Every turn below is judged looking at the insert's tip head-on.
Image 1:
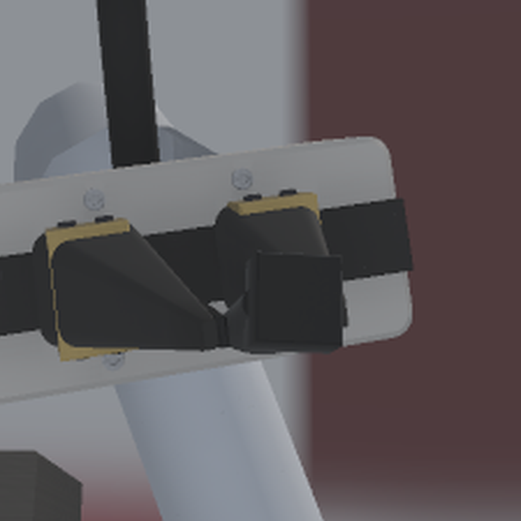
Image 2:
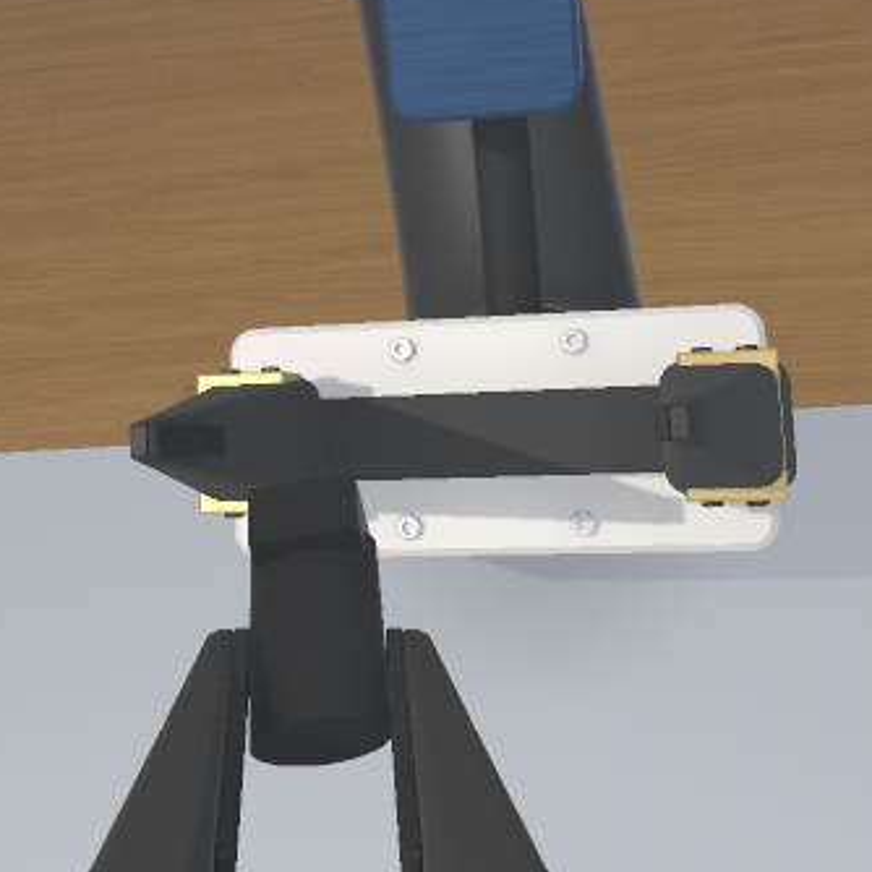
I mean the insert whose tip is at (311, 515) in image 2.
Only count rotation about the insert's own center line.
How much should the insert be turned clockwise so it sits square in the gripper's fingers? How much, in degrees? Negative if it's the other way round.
-11.2
